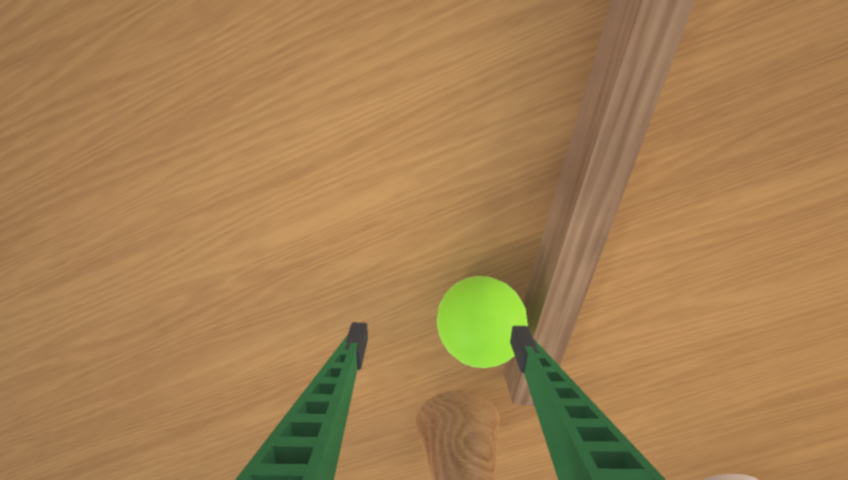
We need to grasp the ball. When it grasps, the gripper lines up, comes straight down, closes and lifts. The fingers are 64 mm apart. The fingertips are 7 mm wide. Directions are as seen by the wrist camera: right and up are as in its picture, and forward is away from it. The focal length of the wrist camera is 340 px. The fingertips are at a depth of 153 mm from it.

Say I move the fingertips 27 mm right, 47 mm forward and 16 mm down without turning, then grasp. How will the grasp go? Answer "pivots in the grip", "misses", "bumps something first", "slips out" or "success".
success

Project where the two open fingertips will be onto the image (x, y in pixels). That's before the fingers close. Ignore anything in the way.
(427, 336) and (536, 338)
